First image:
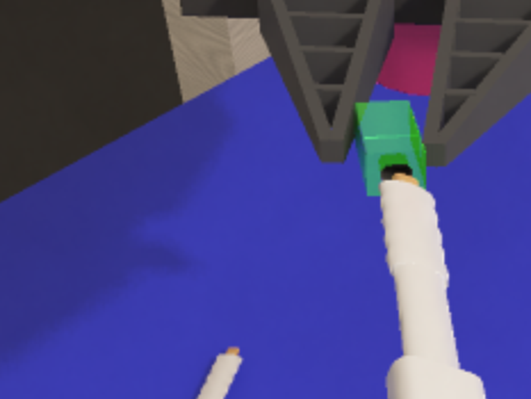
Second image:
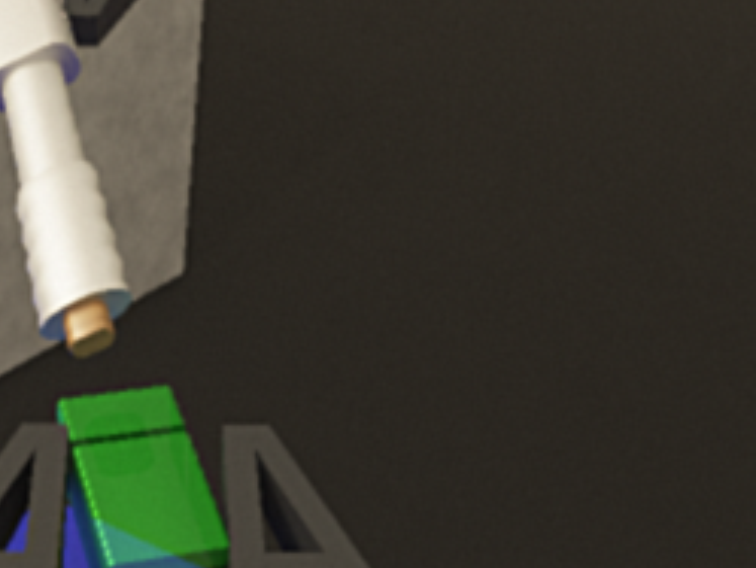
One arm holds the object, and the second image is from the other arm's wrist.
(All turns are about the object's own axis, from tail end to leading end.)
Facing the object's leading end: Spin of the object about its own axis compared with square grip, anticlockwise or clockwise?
anticlockwise
